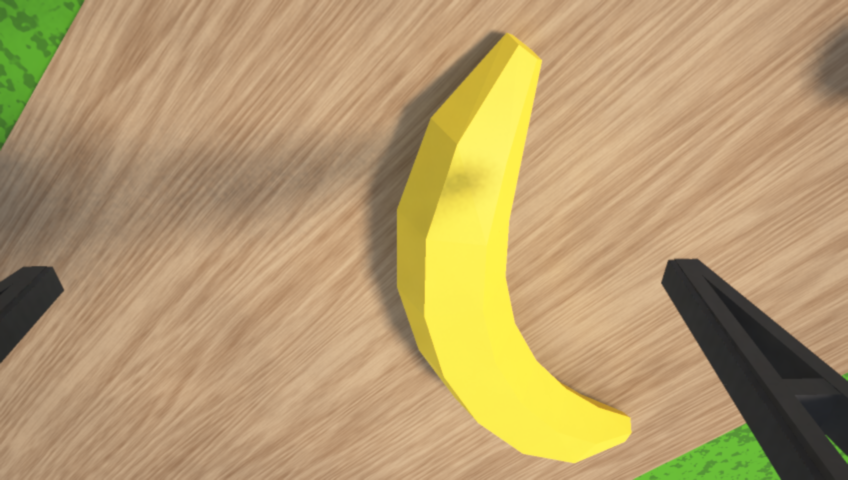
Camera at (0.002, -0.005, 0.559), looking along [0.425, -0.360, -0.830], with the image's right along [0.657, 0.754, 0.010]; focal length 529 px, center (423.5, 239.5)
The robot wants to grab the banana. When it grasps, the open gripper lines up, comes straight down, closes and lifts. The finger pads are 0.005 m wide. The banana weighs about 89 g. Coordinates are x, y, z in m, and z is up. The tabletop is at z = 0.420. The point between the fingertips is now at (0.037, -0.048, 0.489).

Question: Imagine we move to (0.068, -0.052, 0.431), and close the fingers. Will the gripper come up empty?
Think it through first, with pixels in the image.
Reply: Open fingertips: (270, 225) and (623, 221)
Their height above the table: 0.011 m
Way in: clear.
The fingers overlap it by 0.017 m from their tips.
Width at the pads: 0.031 m
Once gripped, the pads press on it head-on.
Weight: about 89 g
Center of mass: (495, 326), 0.041 m horizontally from the middle of where it's gripped
The pads can hold that.
Answer: No
